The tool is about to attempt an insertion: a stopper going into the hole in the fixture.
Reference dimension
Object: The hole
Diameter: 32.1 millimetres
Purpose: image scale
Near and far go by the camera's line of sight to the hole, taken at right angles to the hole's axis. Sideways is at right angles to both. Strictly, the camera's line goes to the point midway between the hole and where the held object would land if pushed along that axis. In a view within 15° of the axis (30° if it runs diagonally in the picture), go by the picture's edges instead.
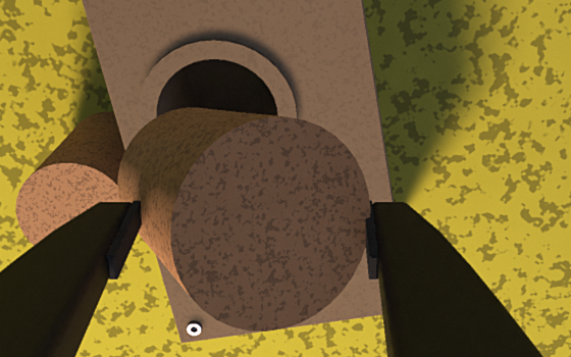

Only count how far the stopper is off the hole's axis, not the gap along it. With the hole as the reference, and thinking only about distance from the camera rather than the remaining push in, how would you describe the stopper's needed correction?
Further from the camera
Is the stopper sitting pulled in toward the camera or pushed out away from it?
Pulled in toward the camera, 4.3 mm.
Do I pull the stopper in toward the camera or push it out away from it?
Push it out away from the camera, 4.3 mm.
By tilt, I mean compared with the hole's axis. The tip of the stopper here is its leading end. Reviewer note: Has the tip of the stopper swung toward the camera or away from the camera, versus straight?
The tip has swung 24.7° away from the camera.
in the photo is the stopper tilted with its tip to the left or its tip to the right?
left
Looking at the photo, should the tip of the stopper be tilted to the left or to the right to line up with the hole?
To the right.
